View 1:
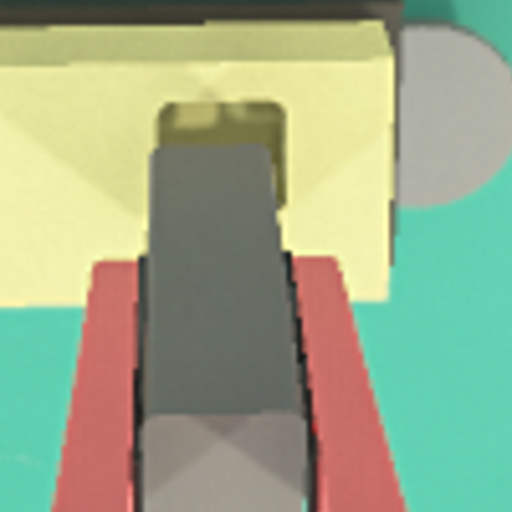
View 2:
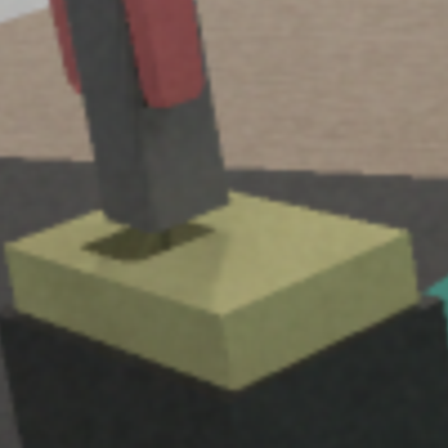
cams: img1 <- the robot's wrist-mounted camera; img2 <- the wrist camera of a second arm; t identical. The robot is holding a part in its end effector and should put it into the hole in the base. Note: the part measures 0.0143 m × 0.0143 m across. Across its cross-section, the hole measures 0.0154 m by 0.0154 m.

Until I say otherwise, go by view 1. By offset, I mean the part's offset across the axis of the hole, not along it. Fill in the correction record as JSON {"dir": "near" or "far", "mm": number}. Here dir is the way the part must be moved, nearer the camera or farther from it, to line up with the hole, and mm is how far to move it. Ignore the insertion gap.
{"dir": "near", "mm": 3.1}
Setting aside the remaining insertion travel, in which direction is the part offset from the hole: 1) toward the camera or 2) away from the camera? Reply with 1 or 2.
2
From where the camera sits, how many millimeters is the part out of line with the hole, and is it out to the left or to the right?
1.6 mm, to the left
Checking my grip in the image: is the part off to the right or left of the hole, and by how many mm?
Left, 1.6 mm
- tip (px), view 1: [210, 199]
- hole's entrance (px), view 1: [222, 159]
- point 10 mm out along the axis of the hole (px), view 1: [225, 206]
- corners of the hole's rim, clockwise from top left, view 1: [156, 102], [287, 100], [286, 215], [158, 217]
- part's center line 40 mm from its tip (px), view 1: [222, 440]
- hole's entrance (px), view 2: [148, 238]
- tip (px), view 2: [167, 211]
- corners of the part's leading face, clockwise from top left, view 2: [100, 219], [180, 189], [234, 202], [153, 234]
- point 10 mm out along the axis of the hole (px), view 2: [136, 174]
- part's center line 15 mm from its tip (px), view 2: [150, 114]
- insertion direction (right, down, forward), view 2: [0.13, 0.97, 0.19]
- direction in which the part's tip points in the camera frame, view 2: [0.13, 0.97, 0.19]
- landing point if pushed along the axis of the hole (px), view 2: [171, 232]
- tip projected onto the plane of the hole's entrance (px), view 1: [210, 183]
